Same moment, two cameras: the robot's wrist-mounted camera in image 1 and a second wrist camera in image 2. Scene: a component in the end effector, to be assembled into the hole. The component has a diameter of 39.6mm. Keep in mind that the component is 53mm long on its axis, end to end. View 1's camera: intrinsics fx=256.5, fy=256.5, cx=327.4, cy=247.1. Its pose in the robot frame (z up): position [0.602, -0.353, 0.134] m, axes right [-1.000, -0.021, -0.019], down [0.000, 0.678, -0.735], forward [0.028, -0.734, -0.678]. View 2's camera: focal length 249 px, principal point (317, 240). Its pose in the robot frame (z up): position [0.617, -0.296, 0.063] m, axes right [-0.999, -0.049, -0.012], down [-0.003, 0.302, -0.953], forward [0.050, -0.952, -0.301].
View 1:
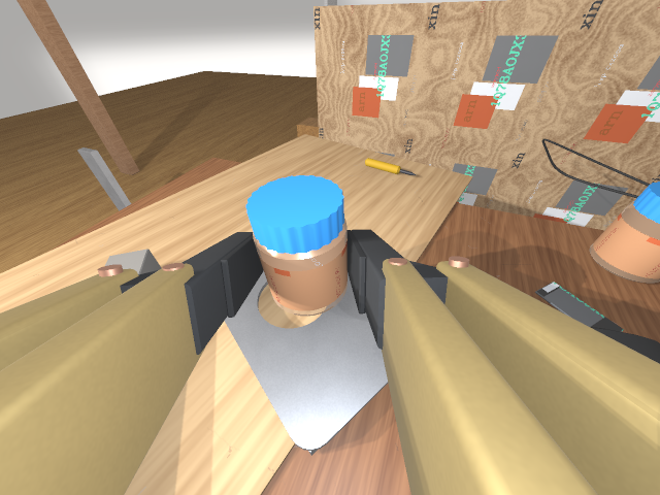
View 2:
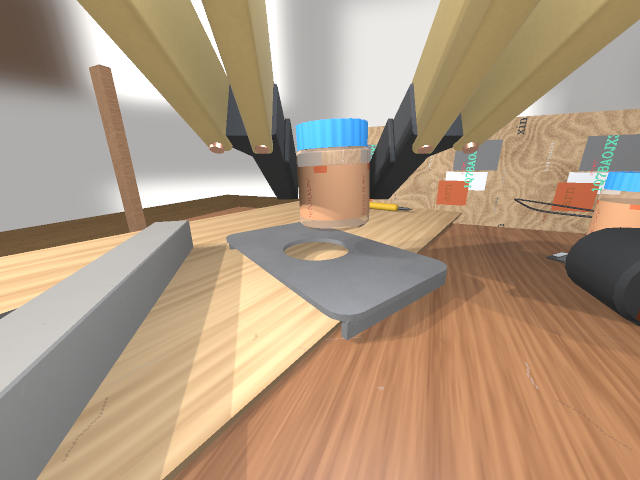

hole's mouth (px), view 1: (293, 296)
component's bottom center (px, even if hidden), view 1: (309, 285)
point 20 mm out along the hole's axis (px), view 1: (289, 273)
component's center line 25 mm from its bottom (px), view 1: (304, 250)
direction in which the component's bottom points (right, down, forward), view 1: [0.06, 0.74, 0.68]
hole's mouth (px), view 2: (316, 247)
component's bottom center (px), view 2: (334, 223)
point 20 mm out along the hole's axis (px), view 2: (315, 216)
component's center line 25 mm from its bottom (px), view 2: (333, 179)
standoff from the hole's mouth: 17.6 mm
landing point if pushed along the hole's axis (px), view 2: (334, 251)
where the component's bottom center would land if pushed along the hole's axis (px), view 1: (311, 304)
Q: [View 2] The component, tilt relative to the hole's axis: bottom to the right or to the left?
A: right
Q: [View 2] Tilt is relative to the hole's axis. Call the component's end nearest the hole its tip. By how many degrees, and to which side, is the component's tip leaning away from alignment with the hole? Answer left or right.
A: 2 degrees, right
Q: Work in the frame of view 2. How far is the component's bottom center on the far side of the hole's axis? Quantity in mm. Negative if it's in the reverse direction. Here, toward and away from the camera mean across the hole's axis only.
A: -6.3
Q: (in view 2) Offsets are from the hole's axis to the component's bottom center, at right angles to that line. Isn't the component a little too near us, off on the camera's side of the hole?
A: Yes
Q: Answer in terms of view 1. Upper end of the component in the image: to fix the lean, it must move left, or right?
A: right
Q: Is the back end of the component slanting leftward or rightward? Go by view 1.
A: It slants leftward.
